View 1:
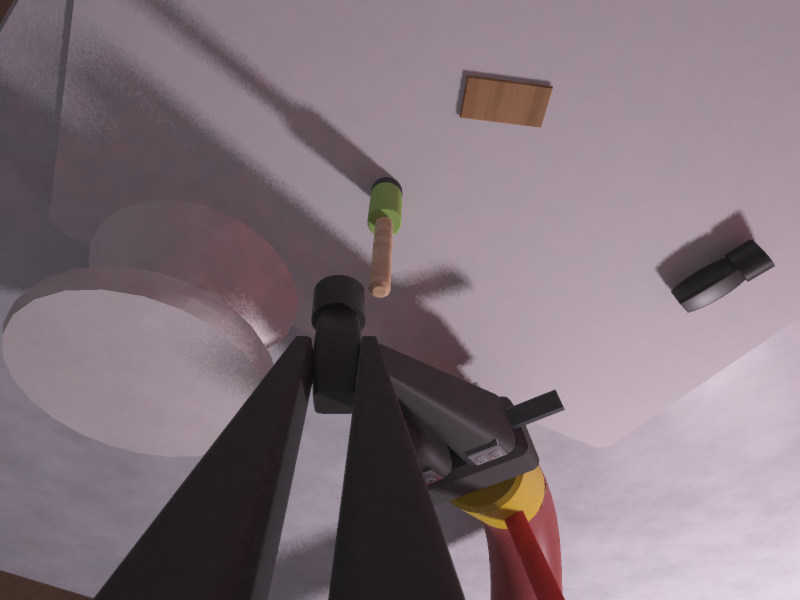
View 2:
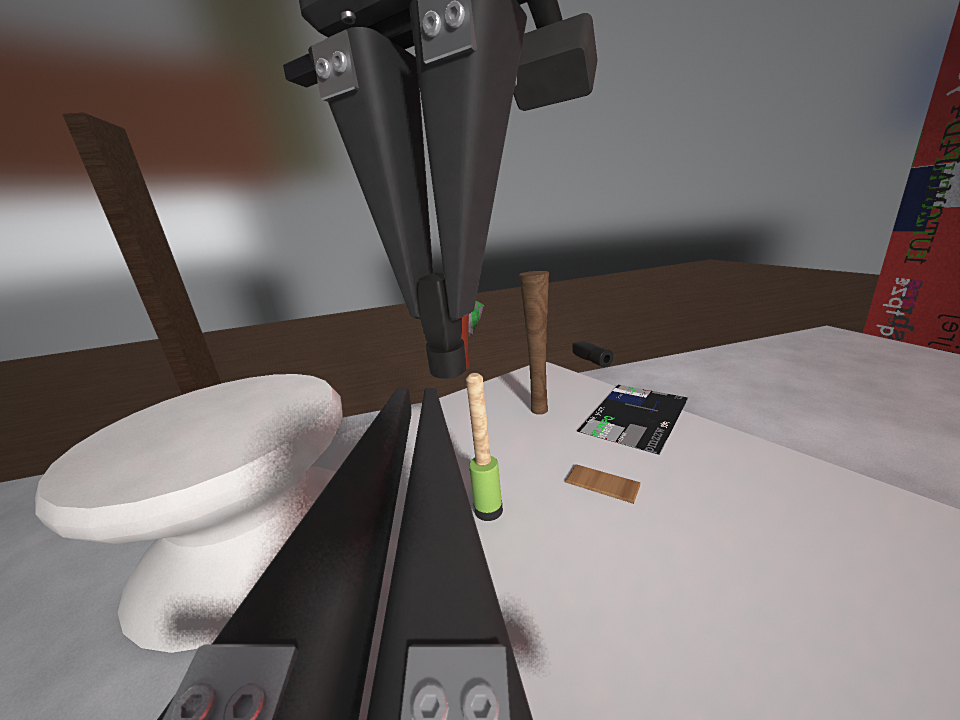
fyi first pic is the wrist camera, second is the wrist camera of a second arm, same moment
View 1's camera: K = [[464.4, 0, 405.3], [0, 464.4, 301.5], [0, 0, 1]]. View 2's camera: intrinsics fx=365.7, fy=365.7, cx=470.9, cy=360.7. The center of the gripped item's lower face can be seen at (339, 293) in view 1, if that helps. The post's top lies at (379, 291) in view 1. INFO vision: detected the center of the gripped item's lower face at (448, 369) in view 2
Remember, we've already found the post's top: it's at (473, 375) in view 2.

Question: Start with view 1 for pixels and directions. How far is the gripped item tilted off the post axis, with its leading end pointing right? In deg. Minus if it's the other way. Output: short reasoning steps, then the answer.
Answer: Leading end at (339, 293)
30 mm back along its center line: (337, 360)
If it were straight, that would be at (328, 353)
The difference has a component of 9.1 px right
At about 3.3 px/mm, that's 9.1 / 3.3 = 2.8 mm
Its back end leans asin(2.8 / 30) = 5° that way, so its leading end points left
Answer: -5
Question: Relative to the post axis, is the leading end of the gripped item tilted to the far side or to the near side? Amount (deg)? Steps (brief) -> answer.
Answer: If it were straight, the gripped item would be seen about 39° from end-on
It's seen about 44° from end-on
Its back end leans 44 - 39 = 5° to the far side, so its leading end points to the near side
Answer: 5° to the near side
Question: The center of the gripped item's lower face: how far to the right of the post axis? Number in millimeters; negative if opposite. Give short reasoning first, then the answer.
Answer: Leading end at (339, 293), post at (379, 291)
Gap along the axis ≈ 1.3 mm
Pushed straight on, it lands at (340, 290)
Its miss has a component of 39.1 px left
Scale that way ≈ 2.83 px/mm
Offset = 39.1 / 2.83 = 13.8 mm
Answer: -13.8
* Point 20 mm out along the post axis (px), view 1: (376, 329)
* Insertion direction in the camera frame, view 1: [0.00, -0.63, 0.78]
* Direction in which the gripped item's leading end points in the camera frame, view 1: [-0.07, -0.71, 0.70]
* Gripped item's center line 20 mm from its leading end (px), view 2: (443, 331)
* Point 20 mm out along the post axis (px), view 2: (469, 333)
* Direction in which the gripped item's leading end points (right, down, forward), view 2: [0.09, 0.87, 0.48]
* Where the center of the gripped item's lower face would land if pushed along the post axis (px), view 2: (448, 371)
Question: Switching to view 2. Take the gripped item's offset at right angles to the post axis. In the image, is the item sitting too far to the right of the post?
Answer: No
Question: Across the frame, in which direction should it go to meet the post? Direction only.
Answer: right
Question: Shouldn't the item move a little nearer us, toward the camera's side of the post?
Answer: Yes
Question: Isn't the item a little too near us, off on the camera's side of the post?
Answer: No
